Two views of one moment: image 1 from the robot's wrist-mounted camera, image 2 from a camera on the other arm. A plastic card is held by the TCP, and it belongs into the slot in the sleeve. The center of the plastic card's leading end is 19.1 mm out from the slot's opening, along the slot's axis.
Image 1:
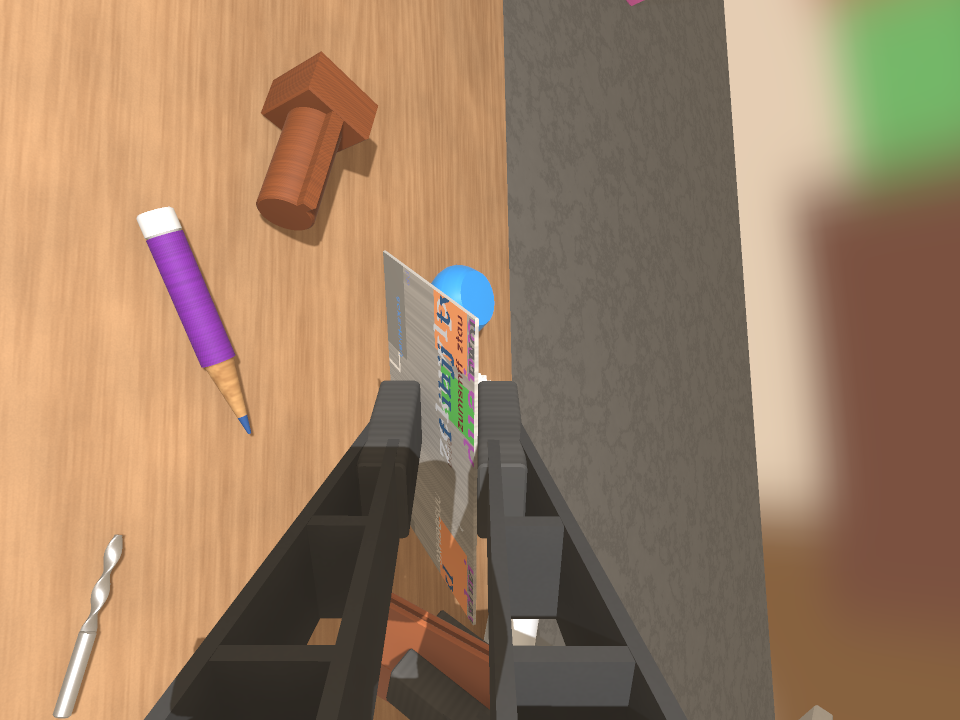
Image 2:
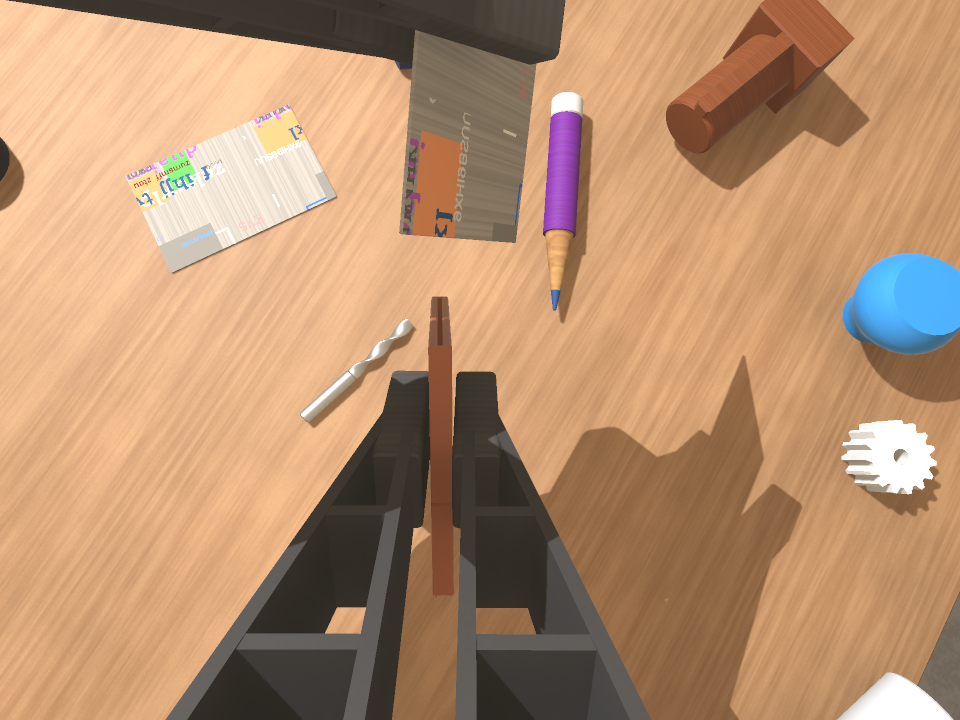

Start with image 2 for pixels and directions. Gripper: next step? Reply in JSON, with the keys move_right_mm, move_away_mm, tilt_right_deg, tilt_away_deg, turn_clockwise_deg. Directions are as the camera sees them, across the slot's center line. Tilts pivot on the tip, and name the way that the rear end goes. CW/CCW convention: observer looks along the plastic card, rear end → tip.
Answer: {"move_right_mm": -6.6, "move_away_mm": 0.1, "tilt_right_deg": -6, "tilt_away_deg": -4, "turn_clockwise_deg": -32}

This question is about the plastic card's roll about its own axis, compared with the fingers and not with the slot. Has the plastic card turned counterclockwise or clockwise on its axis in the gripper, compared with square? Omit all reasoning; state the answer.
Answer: Counterclockwise
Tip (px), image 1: [432, 558]
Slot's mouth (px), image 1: [421, 615]
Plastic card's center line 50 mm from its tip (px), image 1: [428, 411]
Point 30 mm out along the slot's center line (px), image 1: [417, 548]
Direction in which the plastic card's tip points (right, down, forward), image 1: [-0.01, 0.90, 0.44]
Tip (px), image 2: [466, 239]
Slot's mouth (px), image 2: [439, 317]
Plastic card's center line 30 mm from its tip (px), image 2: [479, 107]
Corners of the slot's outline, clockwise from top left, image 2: [437, 298], [441, 298], [443, 343], [436, 343]
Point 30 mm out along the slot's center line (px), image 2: [438, 192]
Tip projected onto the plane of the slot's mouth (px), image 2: [466, 317]
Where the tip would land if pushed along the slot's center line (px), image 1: [434, 599]
